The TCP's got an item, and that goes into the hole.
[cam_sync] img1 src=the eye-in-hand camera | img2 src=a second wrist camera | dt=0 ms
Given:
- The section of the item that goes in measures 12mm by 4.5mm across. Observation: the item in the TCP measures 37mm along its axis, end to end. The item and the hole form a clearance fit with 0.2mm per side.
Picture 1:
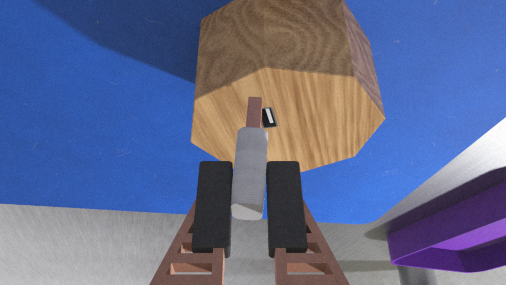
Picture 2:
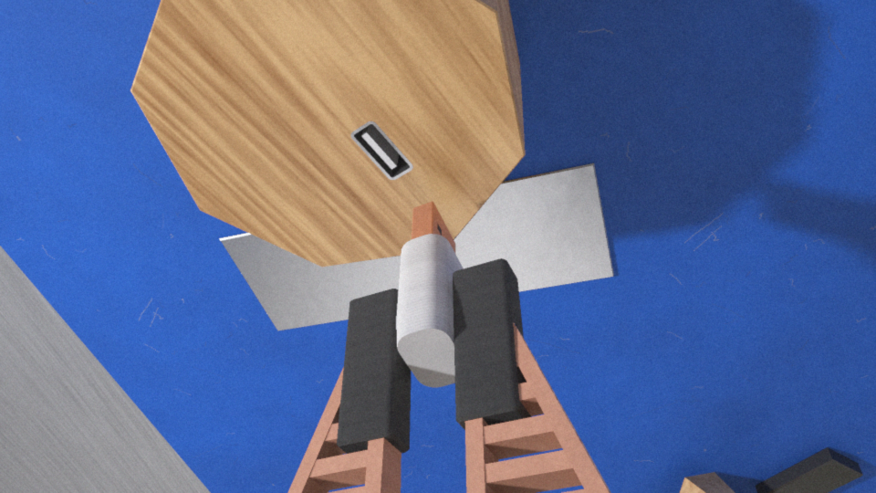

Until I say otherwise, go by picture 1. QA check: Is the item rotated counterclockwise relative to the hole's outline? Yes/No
No
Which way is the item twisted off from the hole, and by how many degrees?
Clockwise, 13°
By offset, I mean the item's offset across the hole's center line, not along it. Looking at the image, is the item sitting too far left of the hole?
Yes
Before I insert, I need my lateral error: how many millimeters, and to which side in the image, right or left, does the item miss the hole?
4.2 mm, left
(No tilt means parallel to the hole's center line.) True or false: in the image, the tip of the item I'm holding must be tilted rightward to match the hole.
False
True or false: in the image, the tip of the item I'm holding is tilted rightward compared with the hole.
True
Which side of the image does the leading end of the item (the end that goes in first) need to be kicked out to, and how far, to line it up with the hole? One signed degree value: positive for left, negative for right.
4°
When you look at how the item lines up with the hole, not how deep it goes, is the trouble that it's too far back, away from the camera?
No
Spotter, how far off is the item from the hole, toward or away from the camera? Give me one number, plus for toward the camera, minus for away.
+16.7 mm
